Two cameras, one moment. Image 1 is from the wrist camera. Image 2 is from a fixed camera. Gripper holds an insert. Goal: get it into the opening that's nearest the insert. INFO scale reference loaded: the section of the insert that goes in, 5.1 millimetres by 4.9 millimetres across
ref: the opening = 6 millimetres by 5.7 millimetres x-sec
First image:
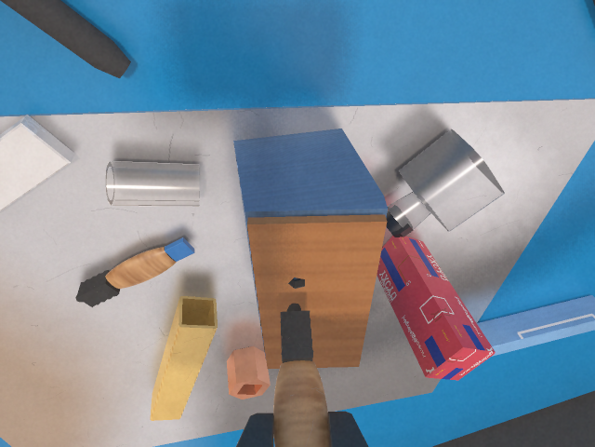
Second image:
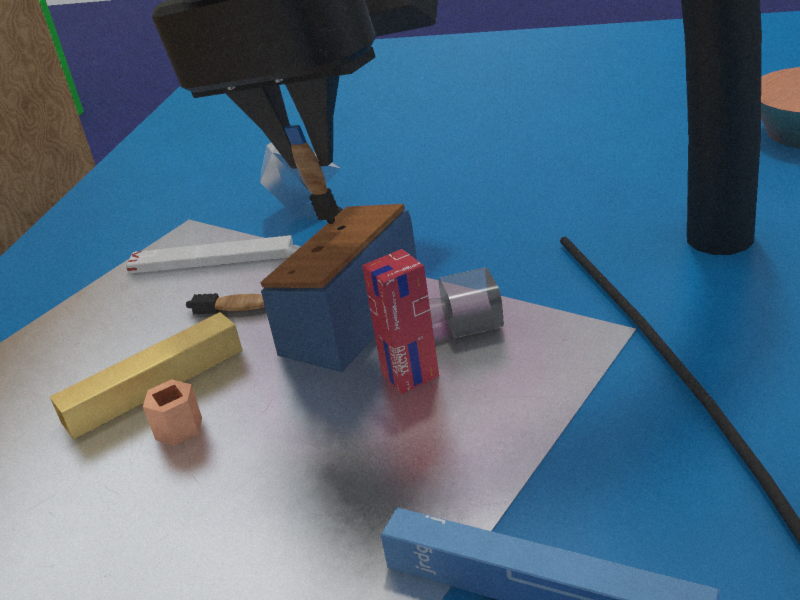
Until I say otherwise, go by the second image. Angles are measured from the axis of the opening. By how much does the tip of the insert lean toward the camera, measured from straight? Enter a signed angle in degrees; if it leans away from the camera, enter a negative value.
-6°
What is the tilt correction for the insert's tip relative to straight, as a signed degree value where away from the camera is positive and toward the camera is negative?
-6°
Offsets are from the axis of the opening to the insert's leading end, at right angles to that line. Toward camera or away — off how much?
2.7 mm toward the camera.
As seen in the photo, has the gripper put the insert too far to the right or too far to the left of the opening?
It has put it too far to the left.
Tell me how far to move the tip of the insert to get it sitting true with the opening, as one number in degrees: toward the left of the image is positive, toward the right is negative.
2°
